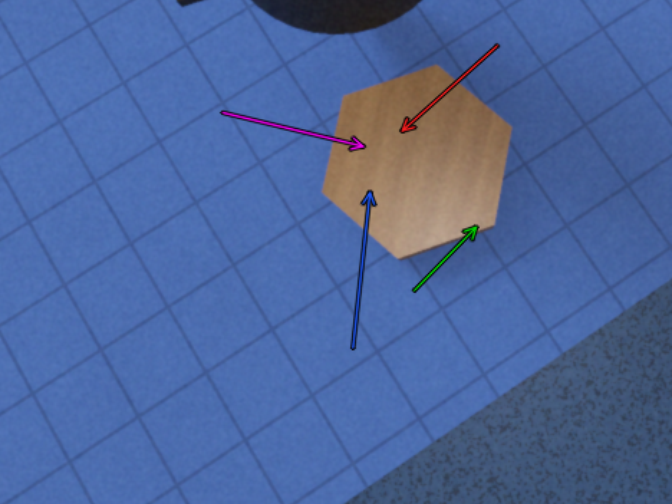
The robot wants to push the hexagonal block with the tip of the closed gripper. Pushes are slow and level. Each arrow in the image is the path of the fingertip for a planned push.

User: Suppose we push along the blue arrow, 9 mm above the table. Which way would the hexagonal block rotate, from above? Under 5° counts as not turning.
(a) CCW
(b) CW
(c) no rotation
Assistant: b

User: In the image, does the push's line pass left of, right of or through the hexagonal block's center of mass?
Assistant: Left of it

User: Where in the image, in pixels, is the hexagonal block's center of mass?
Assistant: [418, 162]

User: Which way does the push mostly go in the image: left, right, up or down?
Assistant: up

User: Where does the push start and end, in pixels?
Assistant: From [352, 348] to [369, 192]
